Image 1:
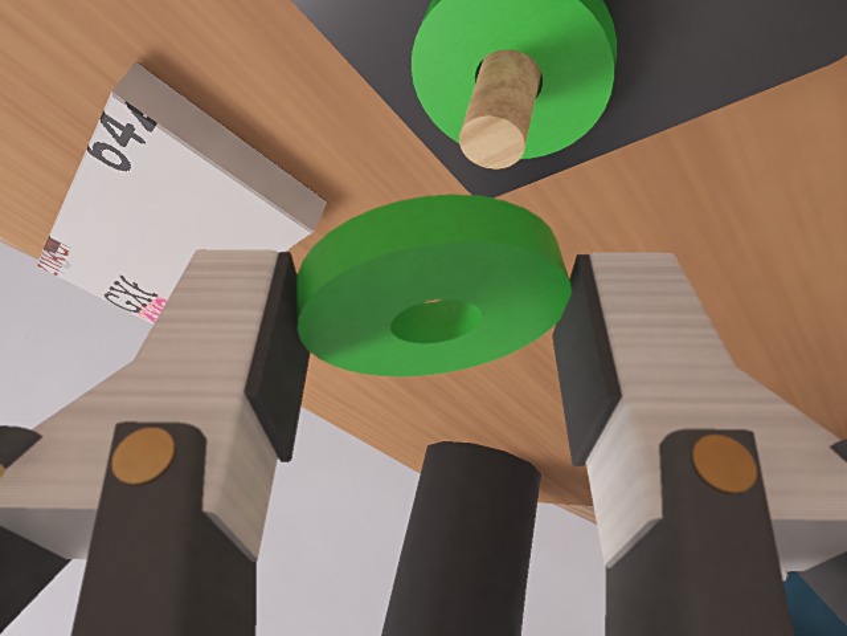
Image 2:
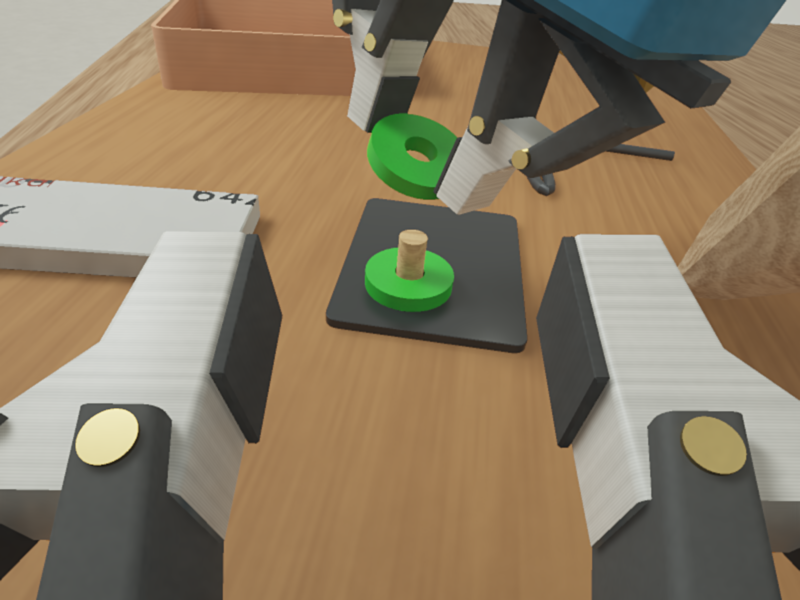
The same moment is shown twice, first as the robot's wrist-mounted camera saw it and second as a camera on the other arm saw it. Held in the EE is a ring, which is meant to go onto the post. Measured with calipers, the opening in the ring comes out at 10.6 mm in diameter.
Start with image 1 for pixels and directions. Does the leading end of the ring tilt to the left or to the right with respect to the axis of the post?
left
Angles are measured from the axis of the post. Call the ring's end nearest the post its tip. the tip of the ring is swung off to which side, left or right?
left
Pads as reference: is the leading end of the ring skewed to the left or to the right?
left
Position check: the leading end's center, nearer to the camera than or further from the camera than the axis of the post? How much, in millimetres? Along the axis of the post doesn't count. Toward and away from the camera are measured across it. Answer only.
0.1 mm nearer
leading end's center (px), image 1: (429, 280)
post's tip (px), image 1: (491, 143)
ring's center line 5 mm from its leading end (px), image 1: (435, 316)
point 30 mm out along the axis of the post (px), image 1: (444, 319)
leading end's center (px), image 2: (415, 162)
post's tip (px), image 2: (413, 237)
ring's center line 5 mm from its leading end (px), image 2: (420, 150)
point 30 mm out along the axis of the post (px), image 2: (422, 152)
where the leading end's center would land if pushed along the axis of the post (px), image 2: (408, 232)
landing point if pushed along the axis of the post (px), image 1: (471, 137)
